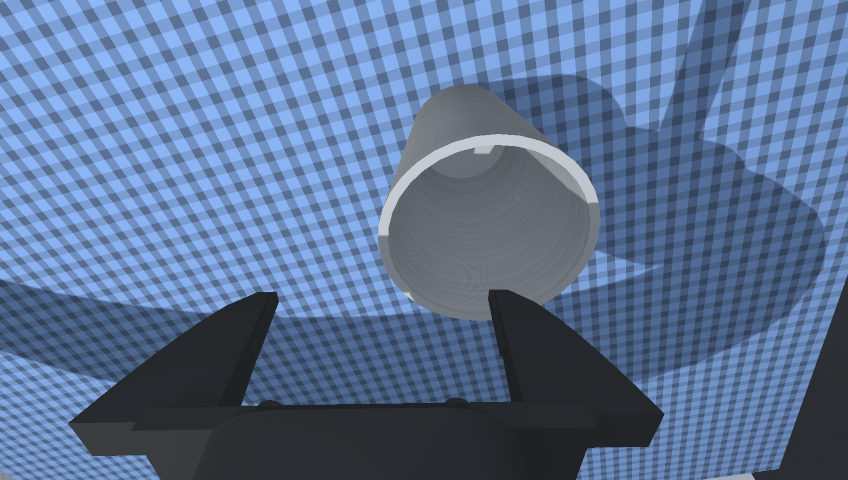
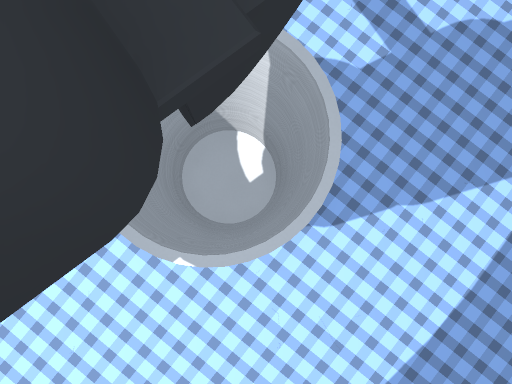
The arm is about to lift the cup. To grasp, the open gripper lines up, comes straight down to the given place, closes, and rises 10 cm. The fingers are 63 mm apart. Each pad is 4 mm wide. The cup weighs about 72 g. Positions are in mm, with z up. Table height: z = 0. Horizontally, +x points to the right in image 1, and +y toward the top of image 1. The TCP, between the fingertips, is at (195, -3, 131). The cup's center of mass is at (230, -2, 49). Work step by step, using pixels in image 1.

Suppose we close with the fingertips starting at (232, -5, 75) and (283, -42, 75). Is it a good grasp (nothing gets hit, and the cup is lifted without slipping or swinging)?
Open fingertips: (482, 206) and (588, 276)
Their height above the table: 75 mm
Way in: clear.
The fingers overlap it by 28 mm from their tips.
Width at the pads: 5 mm
Once gripped, the pads press on it about 5° from head-on.
Weight: about 72 g
Center of mass: (471, 174), 36 mm horizontally from the middle of where it's gripped
The pads can hold that.
Answer: Yes.
